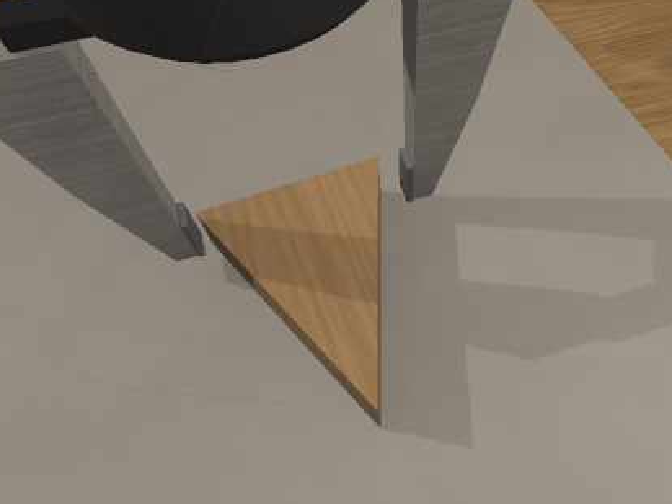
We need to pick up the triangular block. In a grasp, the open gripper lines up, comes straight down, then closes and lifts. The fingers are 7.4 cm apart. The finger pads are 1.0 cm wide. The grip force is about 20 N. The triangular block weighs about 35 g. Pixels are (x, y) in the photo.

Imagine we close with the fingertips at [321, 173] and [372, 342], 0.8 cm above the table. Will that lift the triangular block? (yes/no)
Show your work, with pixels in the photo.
Way in: a finger hits the triangular block at [377, 332].
Answer: no
